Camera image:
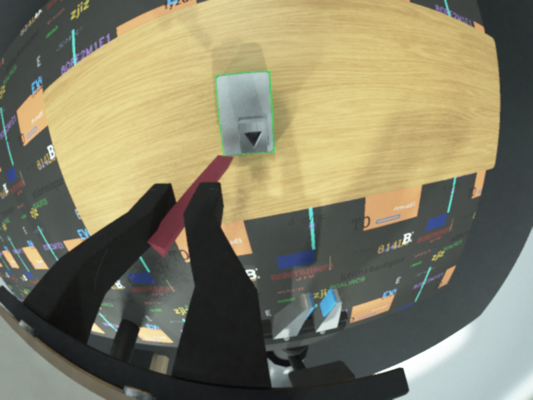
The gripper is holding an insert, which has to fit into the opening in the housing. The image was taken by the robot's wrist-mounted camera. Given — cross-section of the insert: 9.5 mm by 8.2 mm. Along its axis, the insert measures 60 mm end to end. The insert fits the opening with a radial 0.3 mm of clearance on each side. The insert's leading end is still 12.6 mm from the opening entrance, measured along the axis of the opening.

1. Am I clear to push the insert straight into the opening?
No. Swing the insert's rear end 21° right and 17° up in the image, pivoting on its leading end. Turn it 4° counterclockwise, as seen from its rear end. Move the insert 14.4 mm right and 9.8 mm up in the image. Then push it straight in.
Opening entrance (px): [253, 137]
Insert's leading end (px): [226, 160]
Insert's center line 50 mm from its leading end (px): [172, 229]
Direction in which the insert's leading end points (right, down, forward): [0.29, -0.66, 0.70]
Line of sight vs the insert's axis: 43°
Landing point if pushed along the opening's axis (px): [229, 154]
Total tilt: 27°
